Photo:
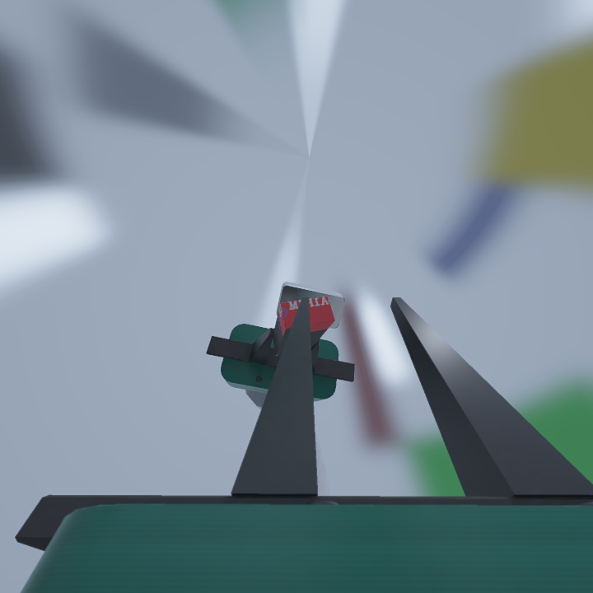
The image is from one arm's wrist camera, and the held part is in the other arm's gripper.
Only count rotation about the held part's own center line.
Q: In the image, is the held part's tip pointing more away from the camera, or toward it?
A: toward
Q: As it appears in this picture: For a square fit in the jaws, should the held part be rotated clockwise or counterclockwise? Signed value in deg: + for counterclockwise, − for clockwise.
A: -22
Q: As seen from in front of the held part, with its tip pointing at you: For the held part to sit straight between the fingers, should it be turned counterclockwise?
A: no
